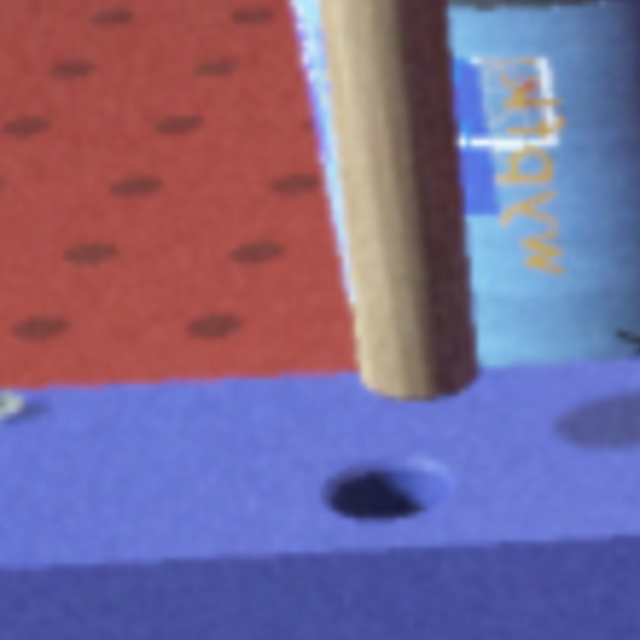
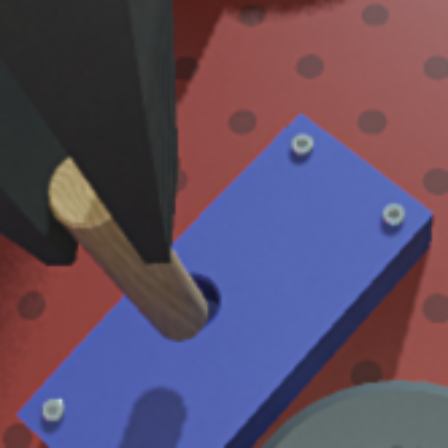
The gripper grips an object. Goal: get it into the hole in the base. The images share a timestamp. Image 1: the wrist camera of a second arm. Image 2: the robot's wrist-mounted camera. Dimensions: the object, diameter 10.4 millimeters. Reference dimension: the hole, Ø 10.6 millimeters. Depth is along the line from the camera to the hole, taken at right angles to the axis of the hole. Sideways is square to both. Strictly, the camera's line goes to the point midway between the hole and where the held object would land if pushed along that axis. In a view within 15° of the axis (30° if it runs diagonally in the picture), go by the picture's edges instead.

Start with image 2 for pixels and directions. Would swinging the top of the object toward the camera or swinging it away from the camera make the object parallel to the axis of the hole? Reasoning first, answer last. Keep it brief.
If it were straight, the object would be seen about 22° from end-on
It's seen about 18° from end-on
Its top leans 22 - 18 = 4° toward the camera, so its tip points away from the camera
So: Away

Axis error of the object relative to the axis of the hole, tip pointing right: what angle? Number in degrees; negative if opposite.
2

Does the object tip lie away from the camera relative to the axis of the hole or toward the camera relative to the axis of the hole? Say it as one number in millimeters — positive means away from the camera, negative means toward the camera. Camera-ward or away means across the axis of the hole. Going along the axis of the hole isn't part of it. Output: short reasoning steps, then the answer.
Image 2: tip at (180, 314), hole at (190, 303)
Image 1: tip at (421, 379), hole at (388, 487)
Let g be the gap along the axis, d the offset away from image 2's camera, and s the offset to the right in image 2
s ≈ -2.6 mm
In image 2 it looks -0.9 mm out along the axis: 0.38 g + 0.93 d + 0.02 s = -0.9
In image 1 it looks 8.8 mm out along the axis: 0.89 g - 0.39 d + 0.23 s = 8.8
Solving: g = 8.6 mm, d = -4.4 mm
So: -4.4

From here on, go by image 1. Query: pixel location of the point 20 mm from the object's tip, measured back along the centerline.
(398, 152)

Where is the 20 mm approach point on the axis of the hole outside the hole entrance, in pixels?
(349, 273)

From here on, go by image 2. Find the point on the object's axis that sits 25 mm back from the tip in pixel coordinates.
(150, 274)

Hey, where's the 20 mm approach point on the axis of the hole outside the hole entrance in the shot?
(170, 264)

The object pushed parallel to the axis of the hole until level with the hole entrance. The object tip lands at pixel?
(188, 329)

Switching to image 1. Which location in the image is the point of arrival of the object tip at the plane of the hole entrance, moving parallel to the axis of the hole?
(436, 467)
